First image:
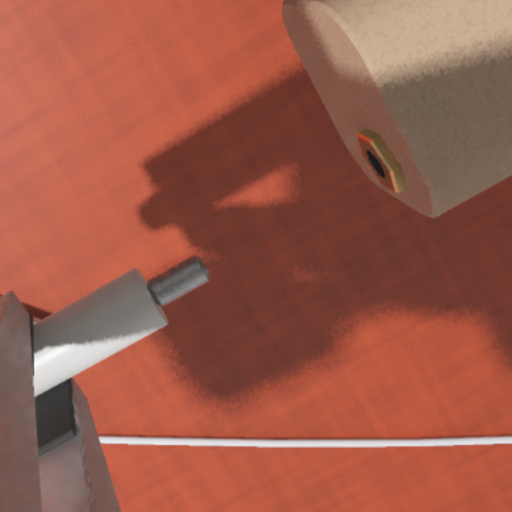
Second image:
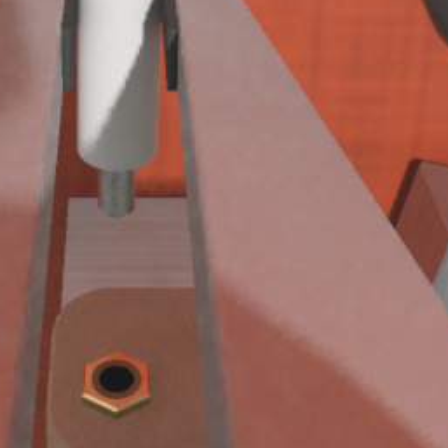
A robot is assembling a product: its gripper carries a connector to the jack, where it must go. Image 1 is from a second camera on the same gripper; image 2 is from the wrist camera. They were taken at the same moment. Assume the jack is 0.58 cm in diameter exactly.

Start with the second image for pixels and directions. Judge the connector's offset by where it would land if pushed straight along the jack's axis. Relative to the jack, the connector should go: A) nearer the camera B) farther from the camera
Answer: B

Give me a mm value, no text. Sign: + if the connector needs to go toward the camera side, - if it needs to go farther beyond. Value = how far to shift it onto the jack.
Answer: -2

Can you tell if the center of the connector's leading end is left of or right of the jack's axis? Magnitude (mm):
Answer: 0 mm
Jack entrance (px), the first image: (375, 163)
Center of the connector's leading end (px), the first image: (205, 265)
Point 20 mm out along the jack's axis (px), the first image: (273, 222)
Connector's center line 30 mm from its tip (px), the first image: (62, 345)
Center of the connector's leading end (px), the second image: (116, 209)
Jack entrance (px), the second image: (116, 379)
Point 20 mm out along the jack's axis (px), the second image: (116, 278)
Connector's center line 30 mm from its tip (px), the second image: (119, 33)
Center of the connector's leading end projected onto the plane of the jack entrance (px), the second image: (116, 386)
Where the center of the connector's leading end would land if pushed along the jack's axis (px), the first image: (379, 166)

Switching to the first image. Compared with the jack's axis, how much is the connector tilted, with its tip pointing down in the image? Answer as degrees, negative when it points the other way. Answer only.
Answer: +1

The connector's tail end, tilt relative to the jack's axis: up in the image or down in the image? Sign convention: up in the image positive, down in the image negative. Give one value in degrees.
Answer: +1
